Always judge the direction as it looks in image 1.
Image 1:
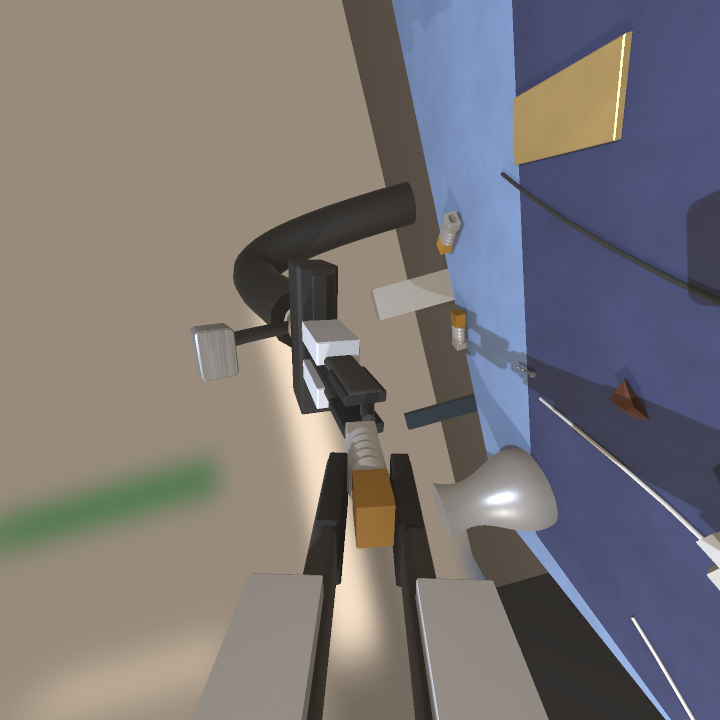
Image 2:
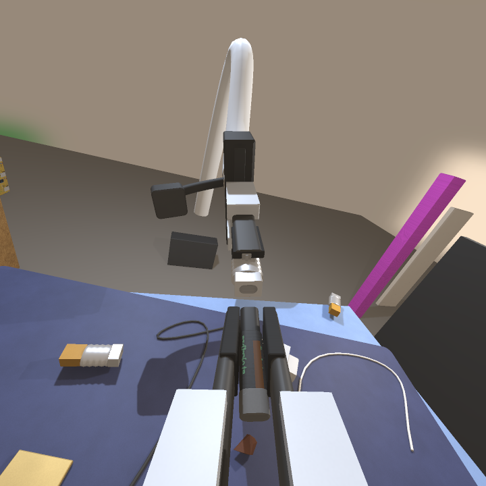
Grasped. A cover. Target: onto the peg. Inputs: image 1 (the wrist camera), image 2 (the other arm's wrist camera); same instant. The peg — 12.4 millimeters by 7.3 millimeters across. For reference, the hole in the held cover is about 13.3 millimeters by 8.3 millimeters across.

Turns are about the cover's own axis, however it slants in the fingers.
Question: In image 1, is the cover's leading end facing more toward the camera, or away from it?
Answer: Away
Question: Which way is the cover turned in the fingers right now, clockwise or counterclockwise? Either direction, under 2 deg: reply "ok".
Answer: ok
